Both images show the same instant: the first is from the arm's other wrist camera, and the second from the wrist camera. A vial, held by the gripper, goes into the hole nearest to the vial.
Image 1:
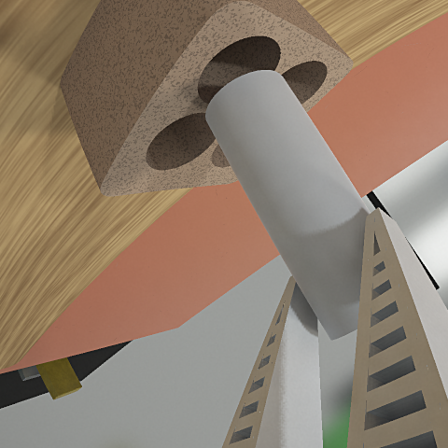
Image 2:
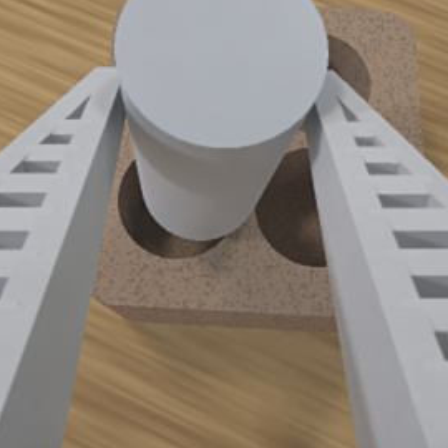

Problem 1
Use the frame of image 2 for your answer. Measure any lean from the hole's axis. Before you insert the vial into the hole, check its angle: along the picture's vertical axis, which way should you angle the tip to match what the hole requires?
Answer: Down
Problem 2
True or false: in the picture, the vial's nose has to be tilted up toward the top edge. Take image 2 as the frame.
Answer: False
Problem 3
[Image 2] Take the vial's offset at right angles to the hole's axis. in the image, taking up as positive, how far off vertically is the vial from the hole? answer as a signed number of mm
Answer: +2.2 mm
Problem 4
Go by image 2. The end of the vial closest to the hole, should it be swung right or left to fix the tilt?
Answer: It should be swung right.
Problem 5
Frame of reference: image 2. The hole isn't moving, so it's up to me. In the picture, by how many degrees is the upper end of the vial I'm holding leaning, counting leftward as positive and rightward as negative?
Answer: -3°
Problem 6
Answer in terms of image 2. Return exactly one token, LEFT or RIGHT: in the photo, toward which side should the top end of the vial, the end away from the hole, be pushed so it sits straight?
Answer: LEFT
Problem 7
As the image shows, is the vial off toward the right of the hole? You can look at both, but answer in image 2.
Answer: Yes
